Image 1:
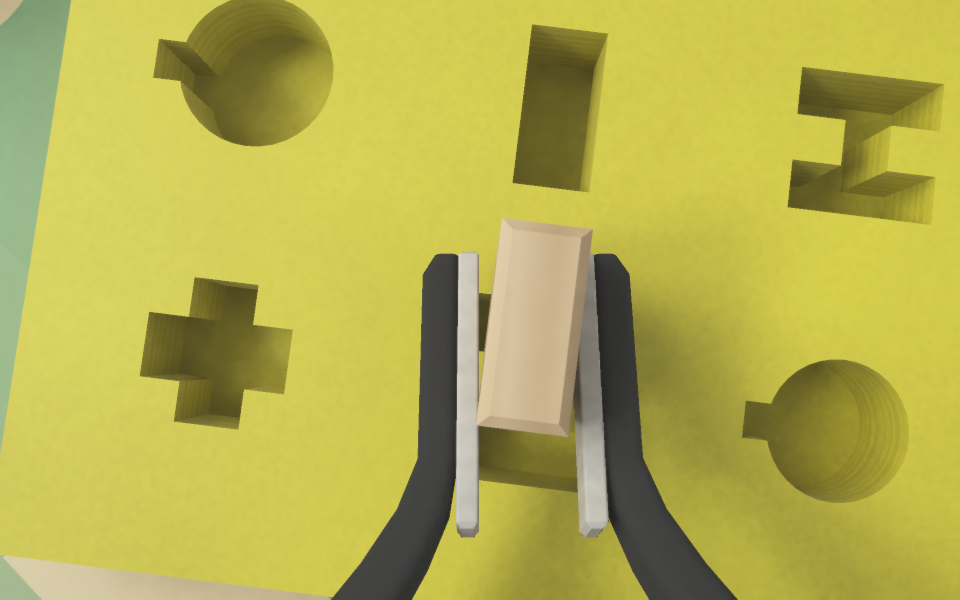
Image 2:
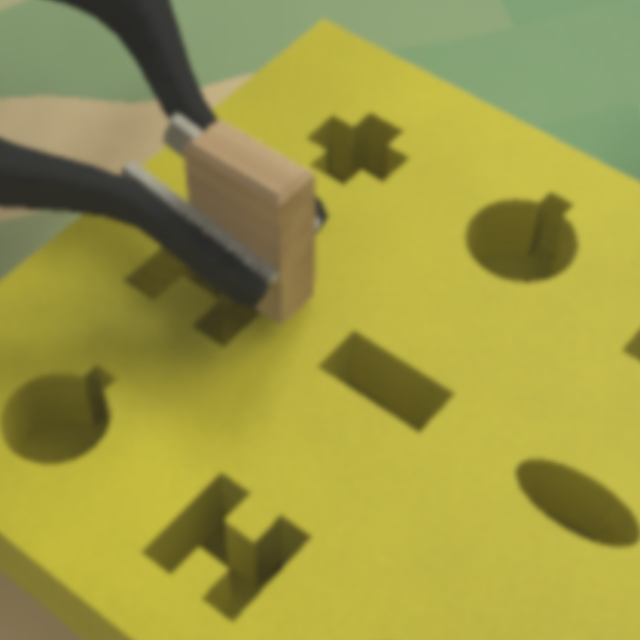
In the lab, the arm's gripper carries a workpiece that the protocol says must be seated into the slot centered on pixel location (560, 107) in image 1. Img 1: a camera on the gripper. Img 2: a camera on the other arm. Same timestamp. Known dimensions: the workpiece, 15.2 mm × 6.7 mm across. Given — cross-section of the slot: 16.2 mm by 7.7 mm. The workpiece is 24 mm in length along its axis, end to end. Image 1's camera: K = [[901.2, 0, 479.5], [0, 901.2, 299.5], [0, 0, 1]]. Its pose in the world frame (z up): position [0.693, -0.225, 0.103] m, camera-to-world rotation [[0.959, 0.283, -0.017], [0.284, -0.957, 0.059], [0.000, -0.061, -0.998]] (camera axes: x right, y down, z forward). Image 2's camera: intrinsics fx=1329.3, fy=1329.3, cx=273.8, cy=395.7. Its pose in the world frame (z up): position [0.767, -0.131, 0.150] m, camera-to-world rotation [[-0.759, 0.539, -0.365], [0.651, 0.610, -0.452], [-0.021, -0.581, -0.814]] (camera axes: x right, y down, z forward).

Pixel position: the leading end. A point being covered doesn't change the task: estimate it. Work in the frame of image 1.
x=520, y=334

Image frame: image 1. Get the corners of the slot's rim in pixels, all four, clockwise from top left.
x=532, y=24, x=608, y=33, x=589, y=192, x=512, y=183

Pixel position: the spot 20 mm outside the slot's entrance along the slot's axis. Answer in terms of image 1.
x=583, y=37

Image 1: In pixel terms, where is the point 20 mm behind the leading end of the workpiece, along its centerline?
x=532, y=327

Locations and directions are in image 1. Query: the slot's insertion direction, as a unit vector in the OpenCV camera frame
[0.00, 0.06, 1.00]

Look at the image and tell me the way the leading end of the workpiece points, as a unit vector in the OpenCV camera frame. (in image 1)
[0.00, 0.06, 1.00]

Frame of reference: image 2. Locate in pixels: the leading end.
x=254, y=286

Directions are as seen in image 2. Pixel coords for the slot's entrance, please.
x=385, y=379

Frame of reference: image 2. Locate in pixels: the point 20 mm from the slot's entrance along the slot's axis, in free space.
x=394, y=276

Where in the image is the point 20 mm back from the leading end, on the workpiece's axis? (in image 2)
x=249, y=179

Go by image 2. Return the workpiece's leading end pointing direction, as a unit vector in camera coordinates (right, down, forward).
[0.02, 0.58, 0.81]

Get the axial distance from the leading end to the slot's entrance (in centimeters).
0.01 cm

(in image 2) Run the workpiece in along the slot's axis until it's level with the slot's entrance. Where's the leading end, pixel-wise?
x=254, y=287

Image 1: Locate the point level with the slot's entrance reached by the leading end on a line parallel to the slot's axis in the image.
x=520, y=334

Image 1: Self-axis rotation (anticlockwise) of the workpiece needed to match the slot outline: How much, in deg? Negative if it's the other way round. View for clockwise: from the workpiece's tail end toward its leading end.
0

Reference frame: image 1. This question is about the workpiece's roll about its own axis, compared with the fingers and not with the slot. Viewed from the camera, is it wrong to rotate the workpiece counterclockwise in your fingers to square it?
No

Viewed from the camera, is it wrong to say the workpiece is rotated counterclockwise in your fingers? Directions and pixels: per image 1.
Yes

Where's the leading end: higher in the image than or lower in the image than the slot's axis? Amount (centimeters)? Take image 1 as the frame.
lower, 2.25 cm

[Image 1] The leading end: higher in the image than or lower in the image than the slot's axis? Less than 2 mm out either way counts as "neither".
lower

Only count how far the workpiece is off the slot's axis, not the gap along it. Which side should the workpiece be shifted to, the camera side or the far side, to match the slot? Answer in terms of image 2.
The camera side, 15.2 mm.
